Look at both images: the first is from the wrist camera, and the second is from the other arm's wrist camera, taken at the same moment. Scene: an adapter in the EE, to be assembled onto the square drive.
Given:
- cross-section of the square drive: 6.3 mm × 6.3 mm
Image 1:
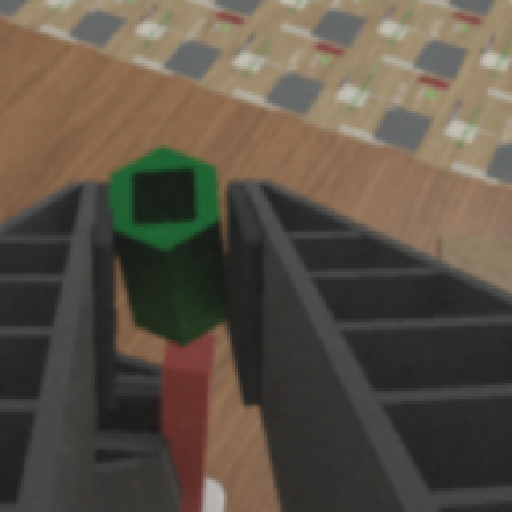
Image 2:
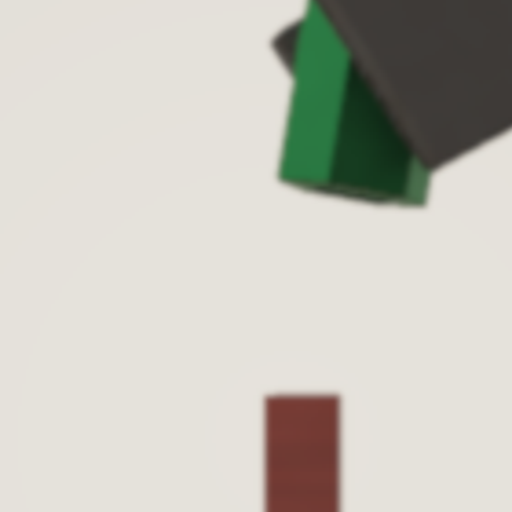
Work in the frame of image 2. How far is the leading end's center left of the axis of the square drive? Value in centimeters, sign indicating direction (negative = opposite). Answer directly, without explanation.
-0.42
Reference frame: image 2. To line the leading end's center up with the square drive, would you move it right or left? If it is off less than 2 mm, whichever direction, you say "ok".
Left
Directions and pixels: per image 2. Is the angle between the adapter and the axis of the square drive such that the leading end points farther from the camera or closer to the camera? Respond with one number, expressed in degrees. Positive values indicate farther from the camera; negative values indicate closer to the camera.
4
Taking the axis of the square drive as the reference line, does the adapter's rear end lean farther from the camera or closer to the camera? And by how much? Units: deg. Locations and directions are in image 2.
Closer, 4°
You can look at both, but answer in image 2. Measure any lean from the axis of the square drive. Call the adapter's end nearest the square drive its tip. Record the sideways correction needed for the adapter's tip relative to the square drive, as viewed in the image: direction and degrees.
Right, 10°
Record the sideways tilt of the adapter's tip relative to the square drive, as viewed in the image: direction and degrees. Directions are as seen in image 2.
Left, 10°
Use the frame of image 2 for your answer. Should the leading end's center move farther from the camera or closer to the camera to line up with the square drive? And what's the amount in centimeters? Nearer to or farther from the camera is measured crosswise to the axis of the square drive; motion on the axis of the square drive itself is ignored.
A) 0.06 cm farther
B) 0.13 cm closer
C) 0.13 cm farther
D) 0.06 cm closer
A
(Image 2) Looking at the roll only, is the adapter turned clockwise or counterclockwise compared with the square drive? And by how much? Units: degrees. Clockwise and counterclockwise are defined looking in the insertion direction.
Counterclockwise, 9°
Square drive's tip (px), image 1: (189, 351)
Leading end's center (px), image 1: (180, 299)
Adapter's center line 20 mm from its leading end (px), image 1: (166, 211)
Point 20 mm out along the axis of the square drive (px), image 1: (192, 256)
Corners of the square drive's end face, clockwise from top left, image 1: (168, 329), (215, 334), (210, 373), (162, 367)
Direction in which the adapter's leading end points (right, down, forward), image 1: [0.07, 0.63, 0.78]
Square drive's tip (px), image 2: (302, 395)
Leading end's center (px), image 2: (351, 195)
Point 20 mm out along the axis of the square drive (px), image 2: (301, 157)
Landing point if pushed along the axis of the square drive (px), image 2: (352, 395)
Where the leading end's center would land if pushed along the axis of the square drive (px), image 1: (179, 375)
